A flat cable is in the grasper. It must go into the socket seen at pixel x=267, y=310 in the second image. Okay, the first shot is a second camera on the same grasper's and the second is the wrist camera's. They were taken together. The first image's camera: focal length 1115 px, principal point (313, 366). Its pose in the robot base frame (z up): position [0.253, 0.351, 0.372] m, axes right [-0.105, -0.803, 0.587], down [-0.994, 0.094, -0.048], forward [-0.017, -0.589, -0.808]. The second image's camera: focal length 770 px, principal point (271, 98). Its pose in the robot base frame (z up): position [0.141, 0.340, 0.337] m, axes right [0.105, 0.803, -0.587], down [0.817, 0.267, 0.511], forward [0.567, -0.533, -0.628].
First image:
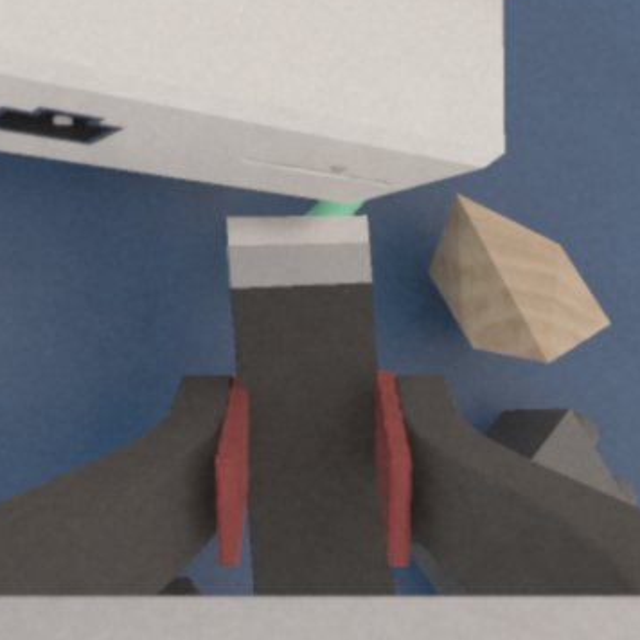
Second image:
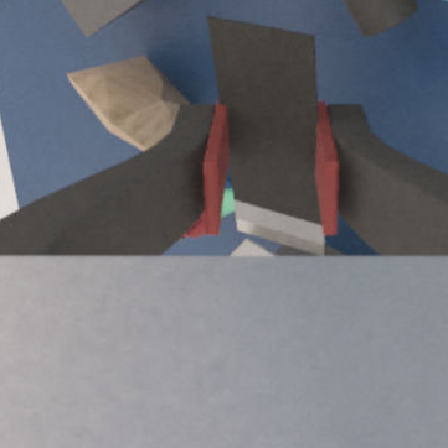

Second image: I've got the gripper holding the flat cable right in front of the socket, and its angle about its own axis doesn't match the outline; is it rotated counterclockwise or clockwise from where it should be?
It's rotated 10° counterclockwise from where it should be.
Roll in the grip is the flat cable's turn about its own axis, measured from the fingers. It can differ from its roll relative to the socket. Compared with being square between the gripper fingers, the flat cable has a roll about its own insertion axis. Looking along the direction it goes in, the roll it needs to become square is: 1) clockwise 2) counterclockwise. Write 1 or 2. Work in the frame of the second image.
2
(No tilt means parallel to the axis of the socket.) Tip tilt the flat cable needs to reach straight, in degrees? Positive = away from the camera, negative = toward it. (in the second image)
+3°
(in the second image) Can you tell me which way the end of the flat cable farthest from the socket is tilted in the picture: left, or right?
Left
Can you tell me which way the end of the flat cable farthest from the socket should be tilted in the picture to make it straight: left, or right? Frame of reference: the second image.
Right
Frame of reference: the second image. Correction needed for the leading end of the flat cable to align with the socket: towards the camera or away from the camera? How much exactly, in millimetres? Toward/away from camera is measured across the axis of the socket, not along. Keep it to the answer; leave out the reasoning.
Towards, 17.6 mm
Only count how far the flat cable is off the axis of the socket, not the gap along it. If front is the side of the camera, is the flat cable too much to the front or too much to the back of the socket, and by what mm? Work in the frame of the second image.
Too much to the back, 17.6 mm.
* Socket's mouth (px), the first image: (320, 172)
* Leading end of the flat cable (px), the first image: (297, 217)
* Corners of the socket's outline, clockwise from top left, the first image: (240, 161), (247, 158), (393, 183), (385, 185)
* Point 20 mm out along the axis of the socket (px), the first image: (320, 324)
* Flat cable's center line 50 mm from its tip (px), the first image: (324, 556)
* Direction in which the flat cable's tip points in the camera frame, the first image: [-0.08, -1.00, 0.00]
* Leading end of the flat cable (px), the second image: (280, 242)
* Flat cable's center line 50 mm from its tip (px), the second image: (263, 66)
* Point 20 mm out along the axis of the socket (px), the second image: (266, 252)
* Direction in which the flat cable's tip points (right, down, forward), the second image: [0.08, 0.81, 0.58]
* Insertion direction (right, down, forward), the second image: [0.00, 0.78, 0.63]
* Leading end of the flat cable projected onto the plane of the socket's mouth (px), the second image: (280, 248)
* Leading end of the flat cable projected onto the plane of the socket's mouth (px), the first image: (297, 200)
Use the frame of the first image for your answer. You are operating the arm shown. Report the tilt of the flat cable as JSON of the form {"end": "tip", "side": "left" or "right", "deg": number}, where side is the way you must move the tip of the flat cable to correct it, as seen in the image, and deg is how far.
{"end": "tip", "side": "right", "deg": 4}
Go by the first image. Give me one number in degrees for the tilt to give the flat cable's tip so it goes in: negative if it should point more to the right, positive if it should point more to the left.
-4°
